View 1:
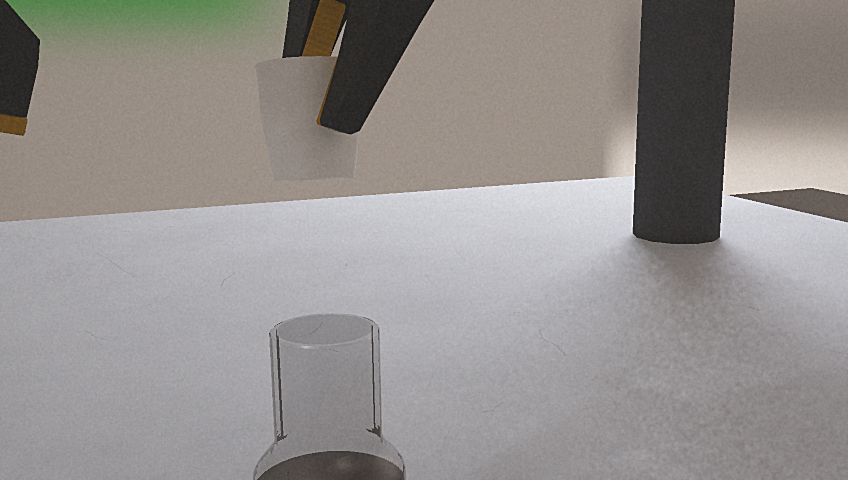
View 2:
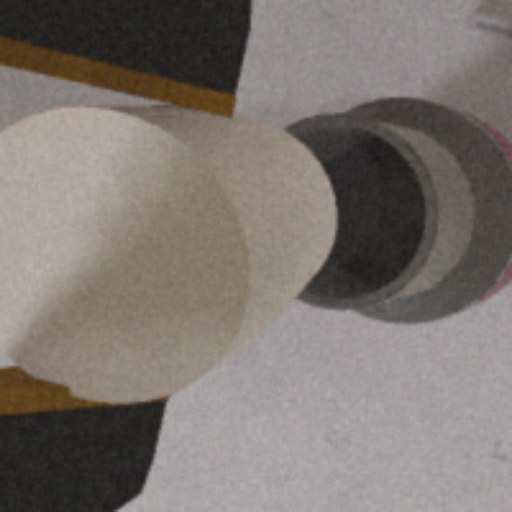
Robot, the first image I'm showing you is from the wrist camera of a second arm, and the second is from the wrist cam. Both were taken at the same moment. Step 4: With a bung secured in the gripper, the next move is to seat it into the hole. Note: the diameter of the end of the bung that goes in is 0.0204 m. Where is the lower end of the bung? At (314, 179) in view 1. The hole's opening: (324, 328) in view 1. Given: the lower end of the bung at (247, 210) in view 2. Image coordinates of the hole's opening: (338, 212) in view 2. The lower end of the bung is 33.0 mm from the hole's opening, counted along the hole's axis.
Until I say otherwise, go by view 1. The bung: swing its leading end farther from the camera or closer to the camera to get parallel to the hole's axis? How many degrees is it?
Farther, 9°
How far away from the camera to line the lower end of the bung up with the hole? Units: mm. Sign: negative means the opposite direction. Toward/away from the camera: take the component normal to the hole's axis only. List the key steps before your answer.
View 1: leading end at (314, 179), hole at (324, 328)
View 2: leading end at (247, 210), hole at (338, 212)
Let g be the gap along the axis, d the offset away from view 1's camera, and s the offset to the right in view 1
s ≈ -1.0 mm
In view 1 it looks 31.1 mm out along the axis: 0.95 g + 0.31 d = 31.1
In view 2 it looks -0.4 mm across the axis (down is positive): 0.84 d - 0.55 s = -0.4
Solving: g = 33.1 mm, d = -1.1 mm
Answer: +1.1
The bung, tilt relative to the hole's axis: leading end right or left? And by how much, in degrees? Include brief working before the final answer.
Leading end at (314, 179)
20 mm back along its center line: (309, 82)
If it were straight, that would be at (310, 81)
The difference has a component of 1.6 px left
At about 4.91 px/mm, that's 1.6 / 4.91 = 0.3 mm
Its tail end leans asin(0.3 / 20) = 1° that way, so its leading end points right
Answer: Right, 1°
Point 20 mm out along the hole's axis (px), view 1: (321, 238)
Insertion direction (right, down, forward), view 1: [0.01, 0.98, 0.21]
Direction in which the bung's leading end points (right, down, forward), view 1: [0.05, 1.00, 0.06]
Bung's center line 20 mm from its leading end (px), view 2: (128, 250)
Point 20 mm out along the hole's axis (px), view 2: (281, 213)
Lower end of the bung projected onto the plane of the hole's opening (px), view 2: (350, 209)
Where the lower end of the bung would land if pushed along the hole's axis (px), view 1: (320, 330)
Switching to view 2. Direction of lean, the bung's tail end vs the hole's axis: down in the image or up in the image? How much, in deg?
Down, 8°
